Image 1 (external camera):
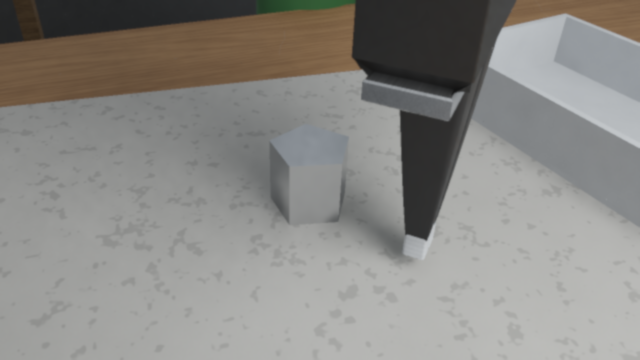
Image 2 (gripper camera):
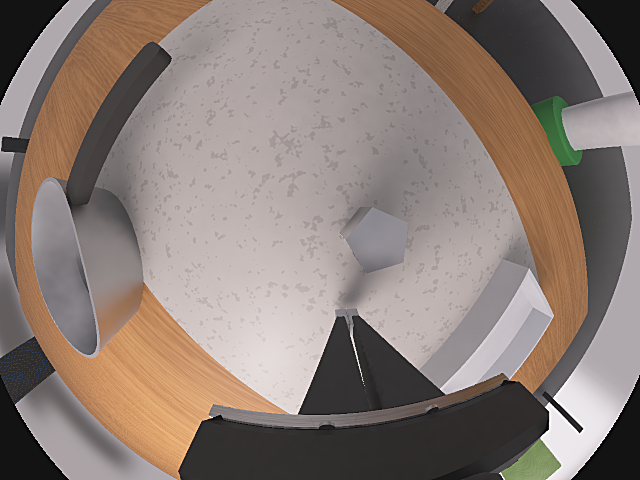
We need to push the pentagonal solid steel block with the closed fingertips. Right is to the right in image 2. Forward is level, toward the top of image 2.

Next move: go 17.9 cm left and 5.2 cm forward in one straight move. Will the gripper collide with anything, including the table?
Yes
